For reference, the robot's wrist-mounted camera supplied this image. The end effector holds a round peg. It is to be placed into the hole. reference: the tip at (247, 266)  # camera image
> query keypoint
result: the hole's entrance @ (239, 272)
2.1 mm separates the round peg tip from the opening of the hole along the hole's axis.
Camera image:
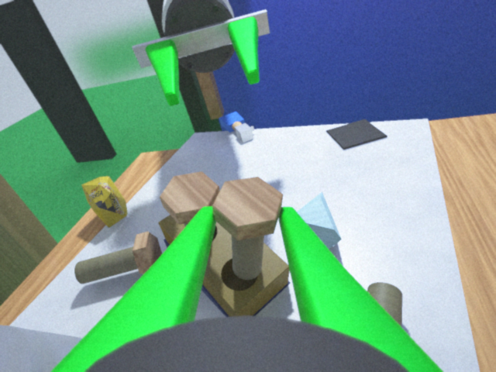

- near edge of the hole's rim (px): (241, 290)
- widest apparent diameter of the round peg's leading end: 29 px
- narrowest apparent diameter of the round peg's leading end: 26 px
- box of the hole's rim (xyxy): [221, 256, 257, 290]
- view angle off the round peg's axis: 30.9°
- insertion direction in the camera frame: [0.05, 0.68, 0.73]
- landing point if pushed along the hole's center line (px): (247, 268)
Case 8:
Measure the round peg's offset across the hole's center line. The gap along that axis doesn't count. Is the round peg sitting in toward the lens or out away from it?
out
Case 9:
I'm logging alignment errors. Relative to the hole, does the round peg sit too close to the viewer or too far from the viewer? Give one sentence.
It sits too far from the viewer.
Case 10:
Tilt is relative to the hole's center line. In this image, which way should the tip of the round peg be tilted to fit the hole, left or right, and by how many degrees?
Right, 3.7 degrees
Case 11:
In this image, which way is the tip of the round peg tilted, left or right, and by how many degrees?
Left, 3.7 degrees
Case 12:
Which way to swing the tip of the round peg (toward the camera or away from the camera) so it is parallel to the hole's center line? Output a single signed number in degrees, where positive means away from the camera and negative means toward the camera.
2.5
